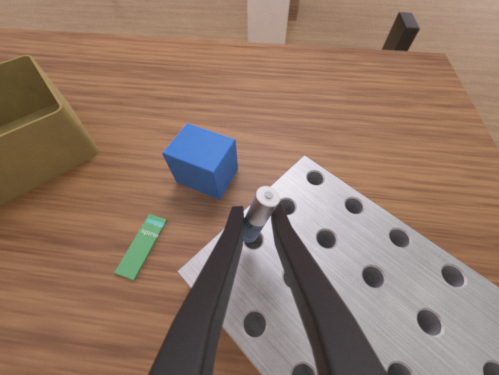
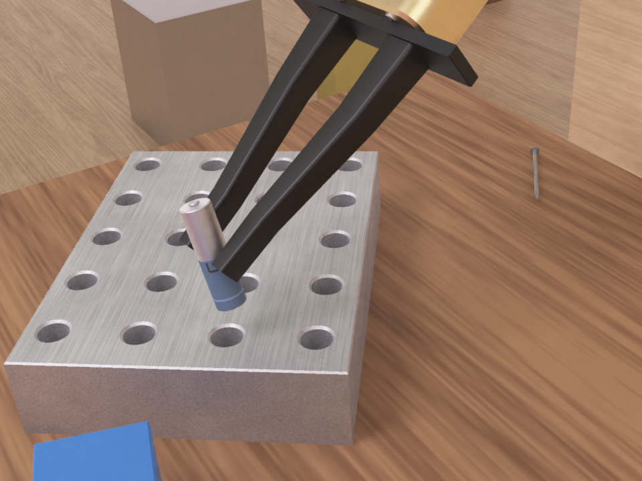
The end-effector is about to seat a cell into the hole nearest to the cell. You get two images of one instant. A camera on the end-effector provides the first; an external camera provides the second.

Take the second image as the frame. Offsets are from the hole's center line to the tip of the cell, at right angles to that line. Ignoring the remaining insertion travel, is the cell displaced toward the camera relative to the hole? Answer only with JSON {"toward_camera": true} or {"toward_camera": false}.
{"toward_camera": true}
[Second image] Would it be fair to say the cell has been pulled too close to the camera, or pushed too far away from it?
pulled
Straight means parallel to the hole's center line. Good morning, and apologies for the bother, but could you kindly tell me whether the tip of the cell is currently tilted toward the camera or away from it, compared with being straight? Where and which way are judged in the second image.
Toward
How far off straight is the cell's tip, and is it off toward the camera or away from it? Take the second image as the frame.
10°, toward the camera
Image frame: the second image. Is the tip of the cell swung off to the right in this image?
Yes.
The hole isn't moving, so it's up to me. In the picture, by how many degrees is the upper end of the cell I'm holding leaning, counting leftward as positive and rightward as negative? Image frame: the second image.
12°
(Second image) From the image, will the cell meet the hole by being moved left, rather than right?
Yes
